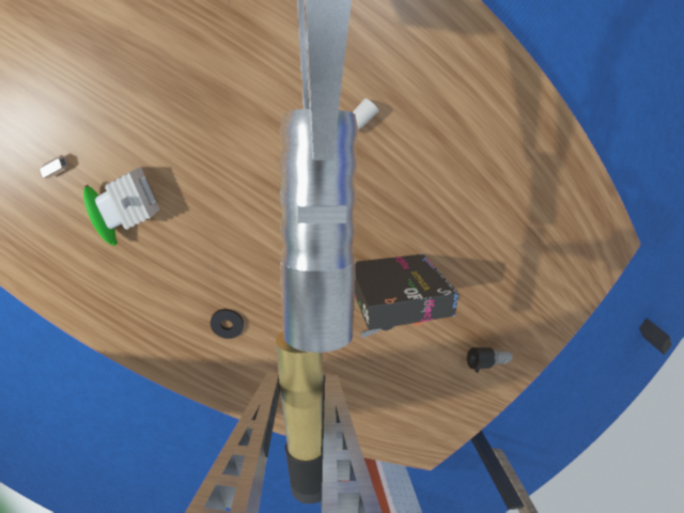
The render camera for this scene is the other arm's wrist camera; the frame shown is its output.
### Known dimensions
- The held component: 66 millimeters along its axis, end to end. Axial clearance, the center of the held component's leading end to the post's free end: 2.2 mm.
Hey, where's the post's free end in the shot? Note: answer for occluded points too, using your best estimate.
(299, 339)

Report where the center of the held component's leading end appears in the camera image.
(318, 335)

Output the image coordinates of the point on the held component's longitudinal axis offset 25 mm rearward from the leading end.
(317, 259)

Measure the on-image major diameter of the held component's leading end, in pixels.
69

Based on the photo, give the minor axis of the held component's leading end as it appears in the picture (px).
33

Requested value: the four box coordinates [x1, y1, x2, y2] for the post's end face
[275, 327, 322, 353]

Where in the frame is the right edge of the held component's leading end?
(352, 334)

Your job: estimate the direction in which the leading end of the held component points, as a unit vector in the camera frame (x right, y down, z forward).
[-0.02, 0.96, 0.27]

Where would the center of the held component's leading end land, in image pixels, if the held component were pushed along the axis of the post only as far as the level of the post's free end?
(318, 340)

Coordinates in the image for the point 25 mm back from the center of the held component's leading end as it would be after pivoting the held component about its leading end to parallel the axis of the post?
(317, 261)

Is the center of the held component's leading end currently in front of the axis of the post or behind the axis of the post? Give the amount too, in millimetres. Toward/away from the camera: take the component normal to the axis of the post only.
1.1 mm in front

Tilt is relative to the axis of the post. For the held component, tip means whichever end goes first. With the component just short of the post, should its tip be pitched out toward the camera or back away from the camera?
Back away from the camera

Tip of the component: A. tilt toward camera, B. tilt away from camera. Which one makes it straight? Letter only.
B
